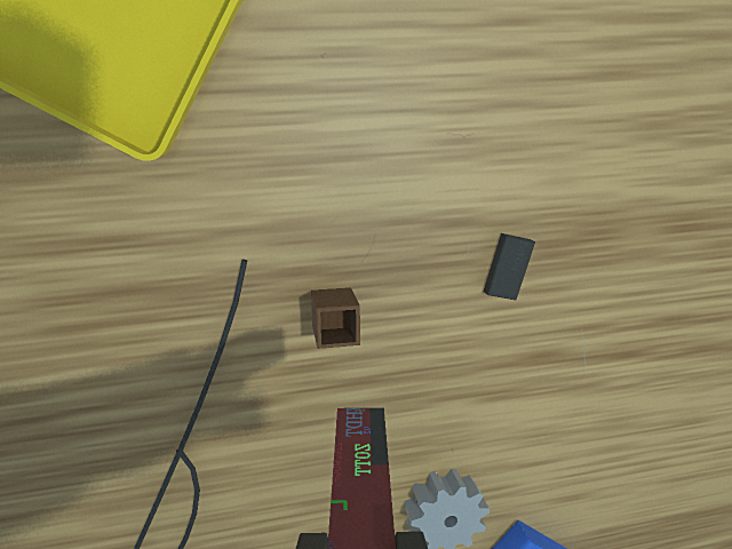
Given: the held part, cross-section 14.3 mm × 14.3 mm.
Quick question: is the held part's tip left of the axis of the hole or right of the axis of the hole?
left
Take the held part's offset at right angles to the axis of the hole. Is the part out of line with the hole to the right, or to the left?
left
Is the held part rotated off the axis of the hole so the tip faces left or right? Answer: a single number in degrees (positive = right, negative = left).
+10
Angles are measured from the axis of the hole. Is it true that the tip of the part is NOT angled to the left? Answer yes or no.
yes
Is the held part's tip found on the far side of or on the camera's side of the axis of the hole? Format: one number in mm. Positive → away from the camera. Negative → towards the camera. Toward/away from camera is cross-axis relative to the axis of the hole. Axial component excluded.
-2
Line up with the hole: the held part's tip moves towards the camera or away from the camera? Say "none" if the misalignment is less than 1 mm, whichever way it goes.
away
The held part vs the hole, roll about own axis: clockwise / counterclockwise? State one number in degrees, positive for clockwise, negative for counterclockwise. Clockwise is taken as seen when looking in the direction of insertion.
0
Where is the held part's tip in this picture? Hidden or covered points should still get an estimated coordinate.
[360, 426]
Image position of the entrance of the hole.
[338, 327]
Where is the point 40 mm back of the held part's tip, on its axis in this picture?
[361, 525]
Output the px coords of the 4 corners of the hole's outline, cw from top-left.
[320, 312], [355, 309], [356, 342], [321, 344]
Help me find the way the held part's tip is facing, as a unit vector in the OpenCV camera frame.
[-0.01, -0.31, 0.95]
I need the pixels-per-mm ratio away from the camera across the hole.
2.0
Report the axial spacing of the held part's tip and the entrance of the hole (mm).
80 mm
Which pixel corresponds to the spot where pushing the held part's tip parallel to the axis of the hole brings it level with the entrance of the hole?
[330, 326]
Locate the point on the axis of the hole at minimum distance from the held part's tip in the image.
[373, 426]
